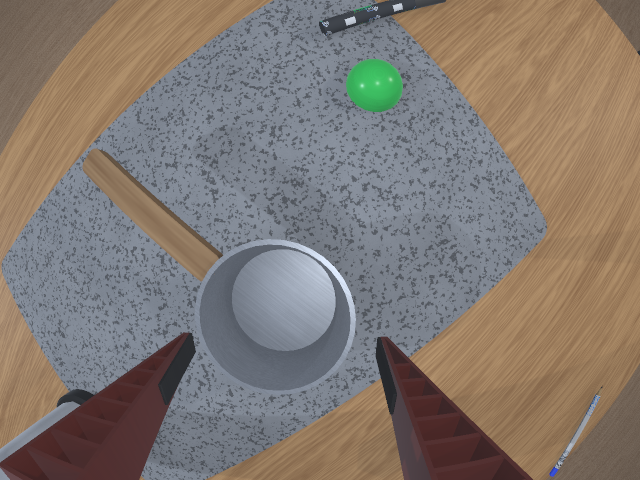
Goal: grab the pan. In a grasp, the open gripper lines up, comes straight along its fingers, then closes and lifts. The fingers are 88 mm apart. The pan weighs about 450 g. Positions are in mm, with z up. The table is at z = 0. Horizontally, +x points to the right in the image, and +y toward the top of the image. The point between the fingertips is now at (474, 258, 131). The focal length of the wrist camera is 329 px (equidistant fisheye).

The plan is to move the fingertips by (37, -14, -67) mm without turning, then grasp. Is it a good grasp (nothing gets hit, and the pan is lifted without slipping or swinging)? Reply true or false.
false

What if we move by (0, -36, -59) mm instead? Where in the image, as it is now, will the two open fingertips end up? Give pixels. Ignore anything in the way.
(229, 364) and (359, 367)

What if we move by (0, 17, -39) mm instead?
(215, 294) and (365, 295)
